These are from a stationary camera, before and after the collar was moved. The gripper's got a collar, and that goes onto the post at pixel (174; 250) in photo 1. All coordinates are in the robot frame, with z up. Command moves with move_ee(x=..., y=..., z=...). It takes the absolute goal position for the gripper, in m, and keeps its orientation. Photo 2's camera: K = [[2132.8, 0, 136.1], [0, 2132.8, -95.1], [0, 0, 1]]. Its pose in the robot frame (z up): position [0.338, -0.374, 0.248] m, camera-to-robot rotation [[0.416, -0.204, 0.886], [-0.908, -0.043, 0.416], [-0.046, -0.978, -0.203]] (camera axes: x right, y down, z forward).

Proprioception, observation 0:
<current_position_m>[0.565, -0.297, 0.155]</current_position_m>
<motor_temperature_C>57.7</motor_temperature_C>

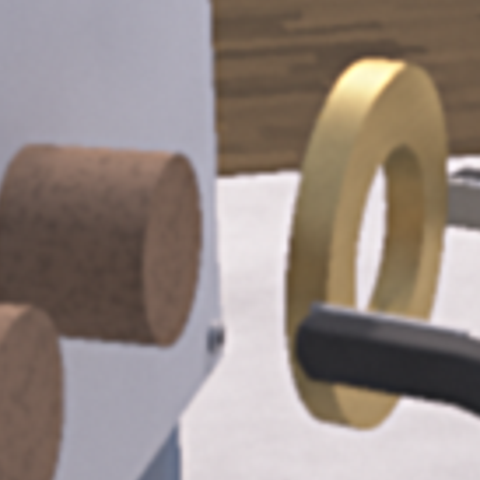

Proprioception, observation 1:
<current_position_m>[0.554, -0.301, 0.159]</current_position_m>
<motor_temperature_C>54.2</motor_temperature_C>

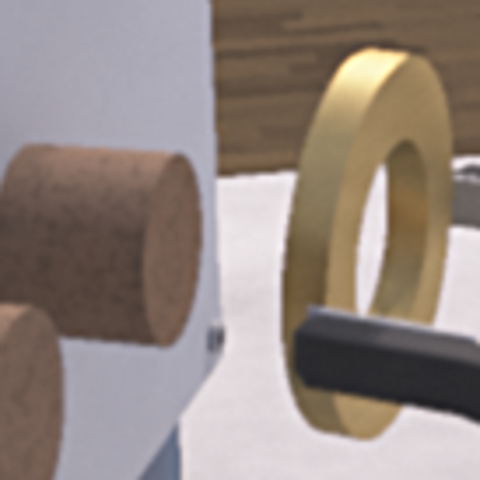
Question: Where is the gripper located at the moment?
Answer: [0.554, -0.301, 0.159]
